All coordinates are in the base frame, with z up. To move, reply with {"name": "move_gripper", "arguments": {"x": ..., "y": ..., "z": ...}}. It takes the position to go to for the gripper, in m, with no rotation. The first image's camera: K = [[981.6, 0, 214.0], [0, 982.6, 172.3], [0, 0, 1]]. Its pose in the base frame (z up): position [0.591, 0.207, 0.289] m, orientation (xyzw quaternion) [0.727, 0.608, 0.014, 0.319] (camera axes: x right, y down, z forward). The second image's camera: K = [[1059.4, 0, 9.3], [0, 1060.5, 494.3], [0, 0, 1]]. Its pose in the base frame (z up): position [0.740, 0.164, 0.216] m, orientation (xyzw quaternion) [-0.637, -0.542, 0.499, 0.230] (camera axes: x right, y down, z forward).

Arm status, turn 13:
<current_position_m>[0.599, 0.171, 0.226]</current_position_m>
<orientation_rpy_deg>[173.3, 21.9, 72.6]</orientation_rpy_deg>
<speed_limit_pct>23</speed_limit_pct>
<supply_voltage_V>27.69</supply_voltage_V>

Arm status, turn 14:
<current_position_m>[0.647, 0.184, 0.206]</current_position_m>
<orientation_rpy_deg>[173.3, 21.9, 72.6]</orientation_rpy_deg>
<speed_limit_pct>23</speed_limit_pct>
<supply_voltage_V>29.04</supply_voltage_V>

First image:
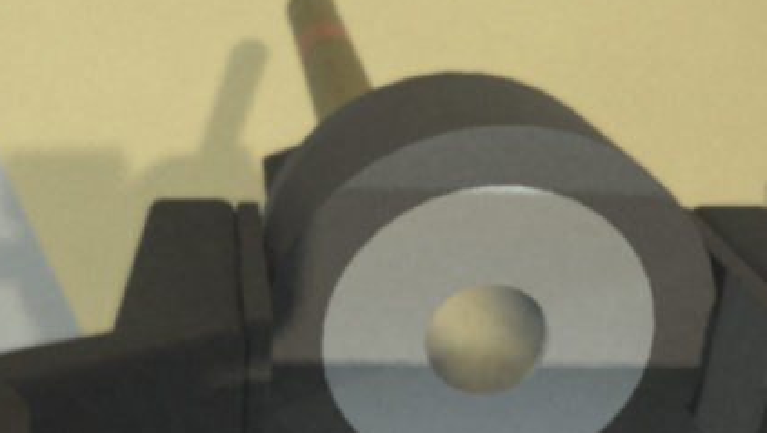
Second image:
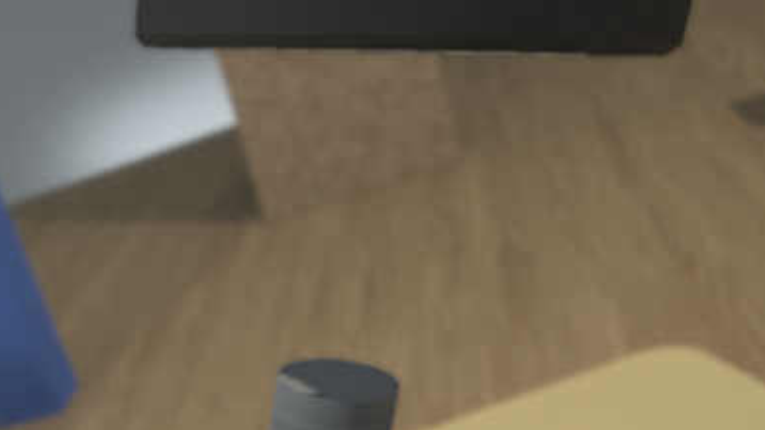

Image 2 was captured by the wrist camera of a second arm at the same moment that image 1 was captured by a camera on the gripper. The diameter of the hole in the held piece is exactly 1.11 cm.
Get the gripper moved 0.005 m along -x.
{"name": "move_gripper", "arguments": {"x": 0.642, "y": 0.184, "z": 0.206}}

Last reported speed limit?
23%

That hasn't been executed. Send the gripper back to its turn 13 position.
{"name": "move_gripper", "arguments": {"x": 0.599, "y": 0.171, "z": 0.226}}
